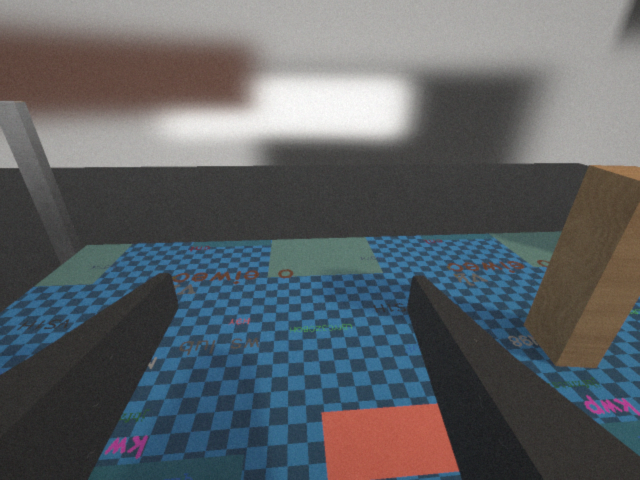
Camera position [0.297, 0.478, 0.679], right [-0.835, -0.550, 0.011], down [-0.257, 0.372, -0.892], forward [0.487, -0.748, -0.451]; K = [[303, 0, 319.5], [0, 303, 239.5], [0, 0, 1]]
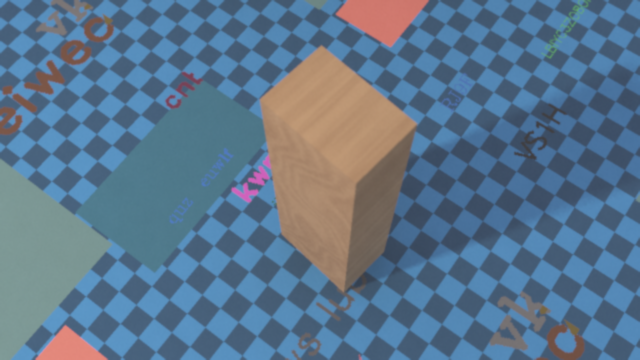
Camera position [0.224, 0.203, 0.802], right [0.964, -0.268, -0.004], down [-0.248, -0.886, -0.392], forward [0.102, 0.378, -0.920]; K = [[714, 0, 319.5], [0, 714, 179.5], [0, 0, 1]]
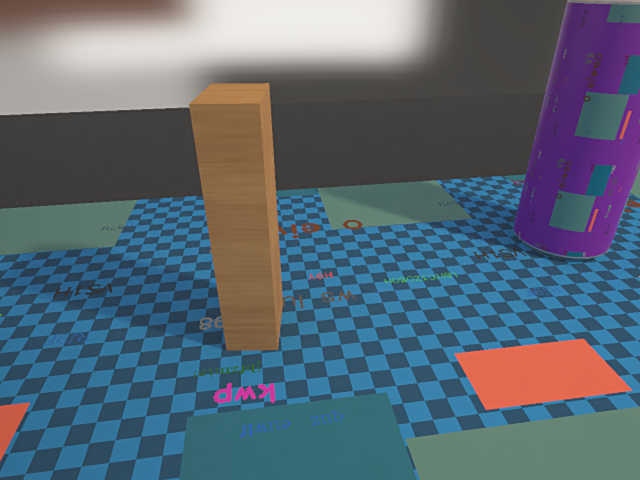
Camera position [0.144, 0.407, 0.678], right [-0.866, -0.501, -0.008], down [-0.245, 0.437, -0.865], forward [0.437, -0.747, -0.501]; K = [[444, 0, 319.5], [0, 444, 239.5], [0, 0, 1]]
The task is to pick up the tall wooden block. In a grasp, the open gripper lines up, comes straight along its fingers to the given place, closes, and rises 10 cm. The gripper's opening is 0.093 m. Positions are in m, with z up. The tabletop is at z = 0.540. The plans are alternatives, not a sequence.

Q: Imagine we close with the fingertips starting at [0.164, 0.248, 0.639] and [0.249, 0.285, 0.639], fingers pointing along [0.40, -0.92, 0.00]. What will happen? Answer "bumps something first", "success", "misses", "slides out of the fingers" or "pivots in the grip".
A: bumps something first

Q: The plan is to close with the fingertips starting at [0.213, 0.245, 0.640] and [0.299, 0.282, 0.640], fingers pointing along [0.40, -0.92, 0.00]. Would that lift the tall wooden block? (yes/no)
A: yes

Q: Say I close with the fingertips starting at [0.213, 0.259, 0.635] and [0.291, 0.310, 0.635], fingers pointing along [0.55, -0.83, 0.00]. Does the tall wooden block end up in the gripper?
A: Yes.

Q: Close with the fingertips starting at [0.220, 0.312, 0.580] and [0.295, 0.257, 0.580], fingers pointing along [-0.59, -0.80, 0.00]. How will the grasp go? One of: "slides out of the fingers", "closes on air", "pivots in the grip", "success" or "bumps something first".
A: slides out of the fingers
